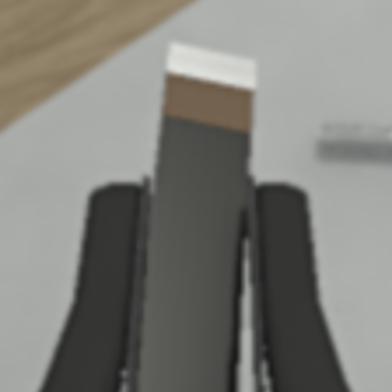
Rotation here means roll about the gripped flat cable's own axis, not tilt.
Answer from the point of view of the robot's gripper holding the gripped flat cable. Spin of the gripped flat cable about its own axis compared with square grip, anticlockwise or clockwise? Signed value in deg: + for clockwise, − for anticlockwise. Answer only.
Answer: 13
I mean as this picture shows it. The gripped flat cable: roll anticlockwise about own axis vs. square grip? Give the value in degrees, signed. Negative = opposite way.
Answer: -13
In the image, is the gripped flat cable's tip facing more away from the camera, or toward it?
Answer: away
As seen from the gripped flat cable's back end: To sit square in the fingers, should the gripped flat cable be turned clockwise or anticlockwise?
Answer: anticlockwise
